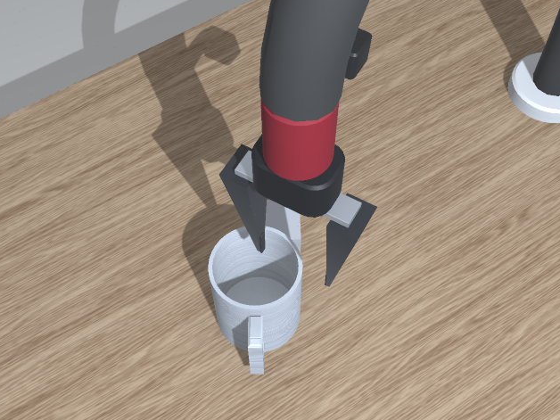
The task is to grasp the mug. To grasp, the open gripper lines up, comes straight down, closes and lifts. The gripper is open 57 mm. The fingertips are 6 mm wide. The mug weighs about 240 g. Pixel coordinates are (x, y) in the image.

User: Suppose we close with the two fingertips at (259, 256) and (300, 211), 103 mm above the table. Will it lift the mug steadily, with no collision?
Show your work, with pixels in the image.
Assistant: Way in: clear.
Between the pads: nothing. They close 4 mm short of it.
Answer: No
